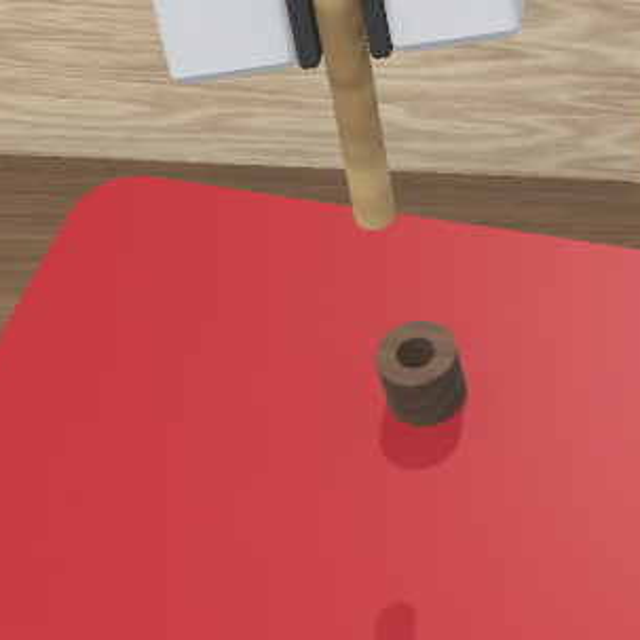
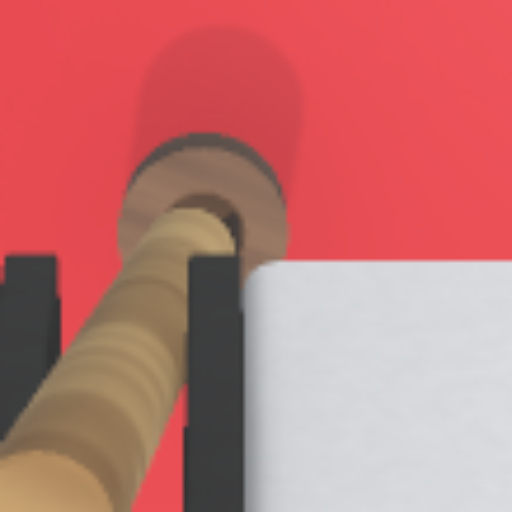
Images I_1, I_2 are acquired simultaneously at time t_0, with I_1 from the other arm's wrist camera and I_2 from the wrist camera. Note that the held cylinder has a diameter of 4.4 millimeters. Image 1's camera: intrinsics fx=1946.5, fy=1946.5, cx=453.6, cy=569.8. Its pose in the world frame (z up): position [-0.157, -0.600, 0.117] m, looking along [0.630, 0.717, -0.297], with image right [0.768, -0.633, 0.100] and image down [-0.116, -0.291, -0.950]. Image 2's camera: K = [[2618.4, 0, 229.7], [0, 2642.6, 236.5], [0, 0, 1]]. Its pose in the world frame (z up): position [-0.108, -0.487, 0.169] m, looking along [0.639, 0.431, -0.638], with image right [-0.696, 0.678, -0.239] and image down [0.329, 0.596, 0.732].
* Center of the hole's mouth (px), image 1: [415, 352]
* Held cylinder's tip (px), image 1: [375, 216]
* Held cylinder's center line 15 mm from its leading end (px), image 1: [356, 112]
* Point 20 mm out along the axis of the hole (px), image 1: [383, 238]
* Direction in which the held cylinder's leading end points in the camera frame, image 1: [0.09, 0.54, 0.84]
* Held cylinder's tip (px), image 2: [188, 253]
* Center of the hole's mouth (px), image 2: [202, 234]
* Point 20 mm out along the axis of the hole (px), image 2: [198, 292]
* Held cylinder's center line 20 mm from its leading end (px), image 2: [145, 332]
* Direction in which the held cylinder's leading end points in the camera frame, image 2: [0.07, -0.15, 0.99]
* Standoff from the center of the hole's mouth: 26.8 mm
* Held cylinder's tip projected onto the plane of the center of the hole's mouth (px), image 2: [196, 181]
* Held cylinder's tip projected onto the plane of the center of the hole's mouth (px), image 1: [419, 371]

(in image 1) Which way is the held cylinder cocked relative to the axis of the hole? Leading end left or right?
Left

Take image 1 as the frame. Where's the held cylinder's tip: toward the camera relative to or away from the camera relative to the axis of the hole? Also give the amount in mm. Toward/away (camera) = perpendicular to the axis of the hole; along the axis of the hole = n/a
Toward, 3.0 mm

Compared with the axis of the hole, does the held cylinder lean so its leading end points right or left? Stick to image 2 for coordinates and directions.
Right

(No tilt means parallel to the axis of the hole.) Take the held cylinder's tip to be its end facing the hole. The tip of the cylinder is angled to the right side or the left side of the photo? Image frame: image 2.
It is angled to the right side.
